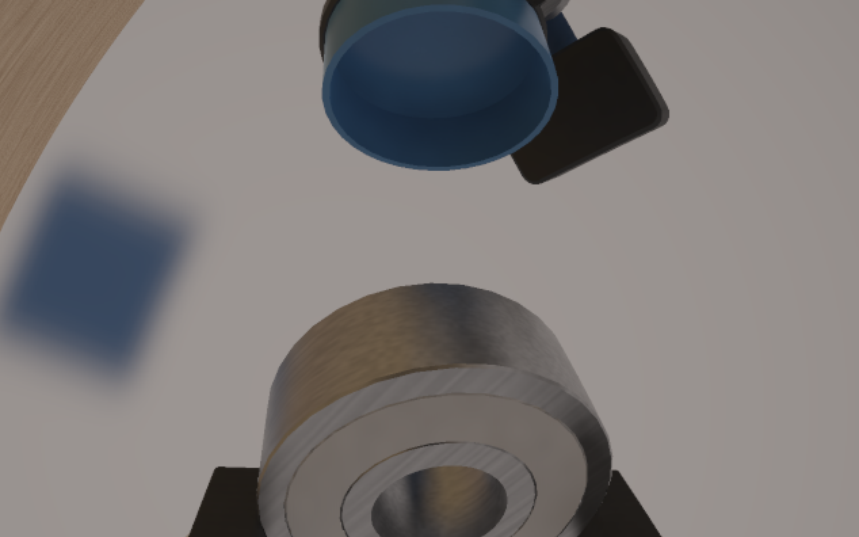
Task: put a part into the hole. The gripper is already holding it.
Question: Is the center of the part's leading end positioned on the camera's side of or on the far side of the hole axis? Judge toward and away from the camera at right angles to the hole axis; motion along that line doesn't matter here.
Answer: camera's side
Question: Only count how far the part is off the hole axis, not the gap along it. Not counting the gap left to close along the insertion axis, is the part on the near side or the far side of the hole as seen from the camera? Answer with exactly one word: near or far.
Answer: near
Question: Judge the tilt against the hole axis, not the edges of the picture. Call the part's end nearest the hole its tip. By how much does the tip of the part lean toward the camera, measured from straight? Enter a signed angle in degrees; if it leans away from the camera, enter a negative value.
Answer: -34°
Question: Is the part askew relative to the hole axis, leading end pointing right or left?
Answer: left
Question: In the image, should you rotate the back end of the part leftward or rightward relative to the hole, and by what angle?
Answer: Leftward, 8°
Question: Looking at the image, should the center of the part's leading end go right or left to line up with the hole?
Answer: right
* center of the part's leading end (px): (423, 422)
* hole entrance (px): (441, 99)
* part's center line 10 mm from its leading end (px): (433, 472)
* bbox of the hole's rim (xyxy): [329, 12, 551, 166]
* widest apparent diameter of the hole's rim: 222 px
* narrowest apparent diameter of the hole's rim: 154 px
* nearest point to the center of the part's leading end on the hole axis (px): (466, 427)
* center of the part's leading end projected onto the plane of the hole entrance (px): (408, 86)
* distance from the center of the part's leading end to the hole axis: 7.8 mm
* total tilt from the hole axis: 35°
